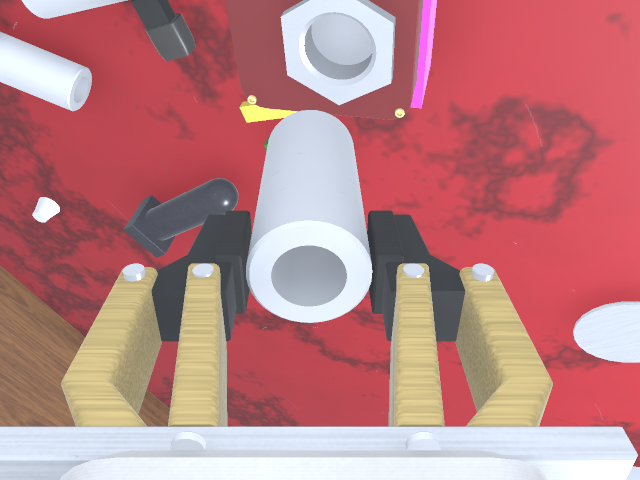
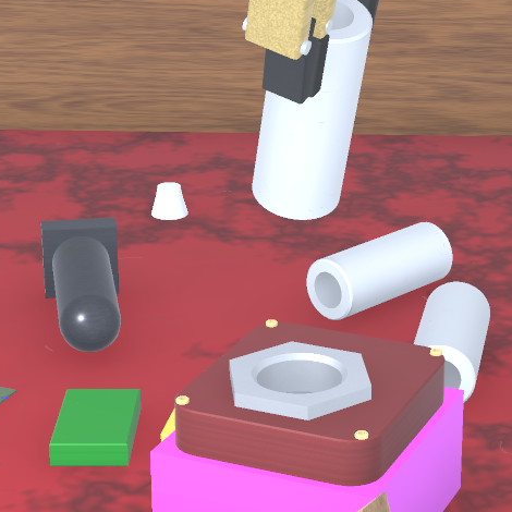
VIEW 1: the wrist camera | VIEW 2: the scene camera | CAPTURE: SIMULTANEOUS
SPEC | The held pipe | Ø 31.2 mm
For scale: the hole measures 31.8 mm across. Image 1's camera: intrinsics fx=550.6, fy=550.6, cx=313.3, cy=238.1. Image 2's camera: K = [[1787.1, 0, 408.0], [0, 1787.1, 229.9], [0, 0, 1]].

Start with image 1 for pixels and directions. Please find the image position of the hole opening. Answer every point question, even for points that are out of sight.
[337, 50]

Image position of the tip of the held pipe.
[310, 151]

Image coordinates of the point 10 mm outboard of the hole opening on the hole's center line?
[332, 62]

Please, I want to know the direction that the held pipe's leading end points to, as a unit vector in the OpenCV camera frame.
[0.00, -0.54, 0.84]

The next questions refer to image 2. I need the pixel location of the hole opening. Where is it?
[299, 372]

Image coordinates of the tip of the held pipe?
[296, 191]

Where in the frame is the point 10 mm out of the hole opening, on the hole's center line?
[299, 348]

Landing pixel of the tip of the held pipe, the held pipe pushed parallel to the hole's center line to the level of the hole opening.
[296, 380]

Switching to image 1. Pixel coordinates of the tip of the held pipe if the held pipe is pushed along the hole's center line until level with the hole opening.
[352, 48]

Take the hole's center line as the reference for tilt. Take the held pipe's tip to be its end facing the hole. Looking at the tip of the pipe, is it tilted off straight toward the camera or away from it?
Away

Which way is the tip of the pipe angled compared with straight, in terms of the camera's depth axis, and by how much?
Away from the camera, 19.7°

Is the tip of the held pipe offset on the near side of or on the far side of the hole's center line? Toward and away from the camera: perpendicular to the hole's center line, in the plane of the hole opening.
Near side

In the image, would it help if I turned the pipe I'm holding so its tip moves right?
Yes

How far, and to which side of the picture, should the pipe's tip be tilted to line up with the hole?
8.0° to the right

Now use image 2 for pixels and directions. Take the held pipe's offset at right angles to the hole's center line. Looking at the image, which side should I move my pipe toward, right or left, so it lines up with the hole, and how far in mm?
Right, 1 mm

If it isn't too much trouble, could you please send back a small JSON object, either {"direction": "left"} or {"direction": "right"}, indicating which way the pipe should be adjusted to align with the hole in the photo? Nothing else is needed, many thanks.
{"direction": "right"}
